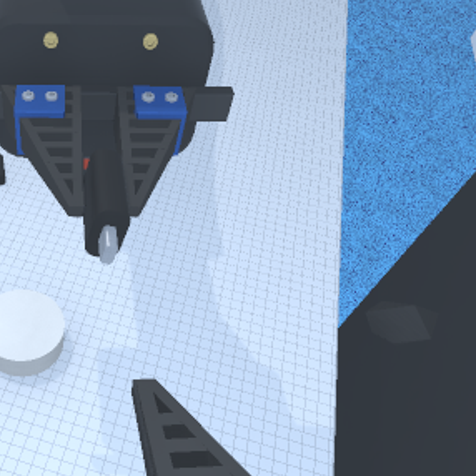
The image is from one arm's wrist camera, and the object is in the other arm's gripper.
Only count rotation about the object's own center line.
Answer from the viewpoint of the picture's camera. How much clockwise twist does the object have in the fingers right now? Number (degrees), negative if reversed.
12
